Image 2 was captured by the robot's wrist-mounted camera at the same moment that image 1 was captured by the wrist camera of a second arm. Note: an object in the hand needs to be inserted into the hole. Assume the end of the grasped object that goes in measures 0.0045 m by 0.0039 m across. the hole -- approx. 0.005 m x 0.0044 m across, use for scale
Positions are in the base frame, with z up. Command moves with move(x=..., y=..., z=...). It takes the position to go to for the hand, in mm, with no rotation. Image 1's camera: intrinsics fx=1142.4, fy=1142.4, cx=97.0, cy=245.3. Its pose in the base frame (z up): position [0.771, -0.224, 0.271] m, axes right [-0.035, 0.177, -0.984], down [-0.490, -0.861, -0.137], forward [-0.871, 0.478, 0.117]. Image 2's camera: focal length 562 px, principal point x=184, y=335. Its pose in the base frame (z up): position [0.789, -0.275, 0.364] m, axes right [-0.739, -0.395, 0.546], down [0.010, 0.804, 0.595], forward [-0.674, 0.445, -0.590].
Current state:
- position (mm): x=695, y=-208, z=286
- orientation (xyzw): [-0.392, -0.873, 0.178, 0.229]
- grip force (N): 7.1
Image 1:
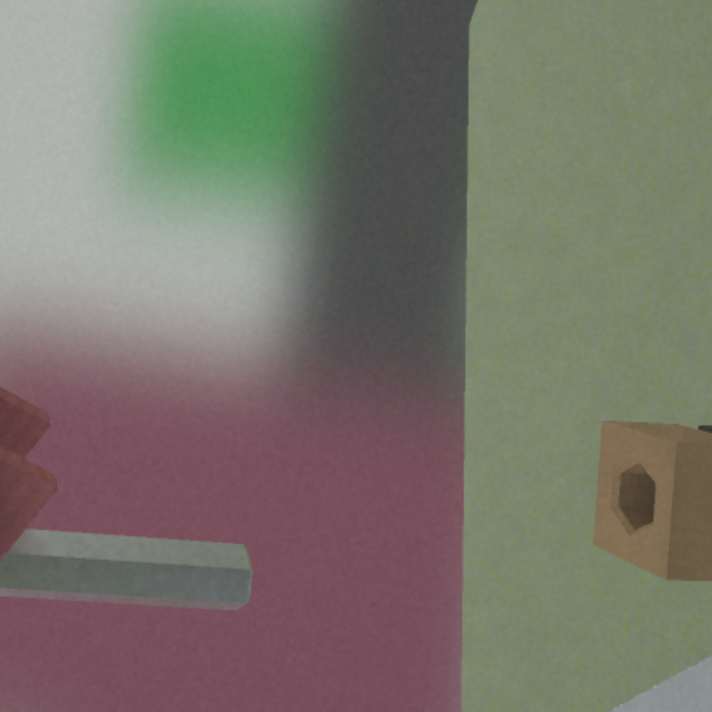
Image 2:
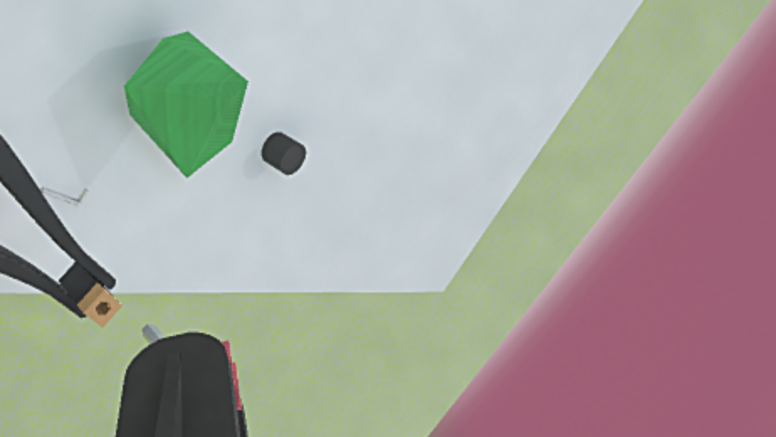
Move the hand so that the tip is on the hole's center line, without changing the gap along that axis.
move(x=696, y=-202, z=287)
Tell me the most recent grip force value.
7.1 N
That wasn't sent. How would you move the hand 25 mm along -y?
move(x=695, y=-233, z=286)
